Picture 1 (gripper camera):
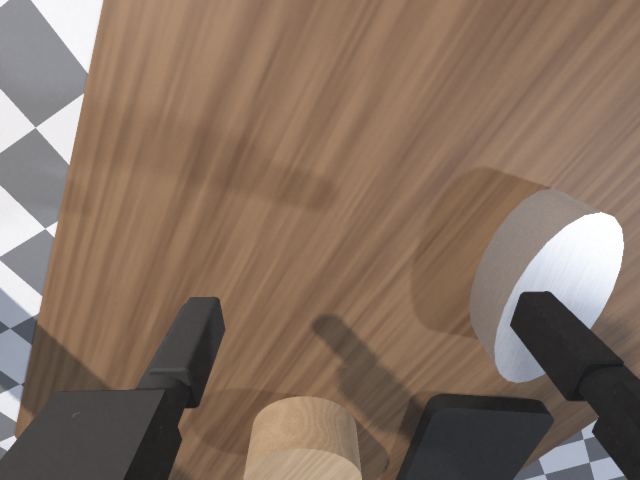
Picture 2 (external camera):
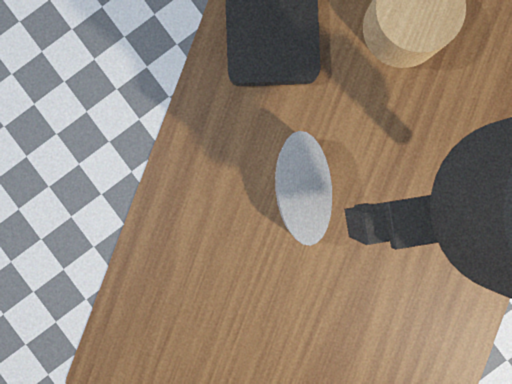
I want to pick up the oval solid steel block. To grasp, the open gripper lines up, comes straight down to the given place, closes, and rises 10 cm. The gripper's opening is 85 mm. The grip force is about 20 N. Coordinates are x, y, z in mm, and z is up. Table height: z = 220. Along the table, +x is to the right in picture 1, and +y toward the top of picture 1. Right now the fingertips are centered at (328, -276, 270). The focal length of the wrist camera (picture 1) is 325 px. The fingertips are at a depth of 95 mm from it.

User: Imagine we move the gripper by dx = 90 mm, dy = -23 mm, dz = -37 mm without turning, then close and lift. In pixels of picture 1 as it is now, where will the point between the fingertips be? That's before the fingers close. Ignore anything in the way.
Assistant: (563, 295)

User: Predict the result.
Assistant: It's held firmly, and lifts cleanly.

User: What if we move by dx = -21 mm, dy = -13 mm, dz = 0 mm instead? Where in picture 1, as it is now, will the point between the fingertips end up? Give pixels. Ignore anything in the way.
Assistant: (298, 343)

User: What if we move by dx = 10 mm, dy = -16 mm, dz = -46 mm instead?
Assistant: (374, 271)

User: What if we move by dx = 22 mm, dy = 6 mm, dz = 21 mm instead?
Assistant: (480, 349)
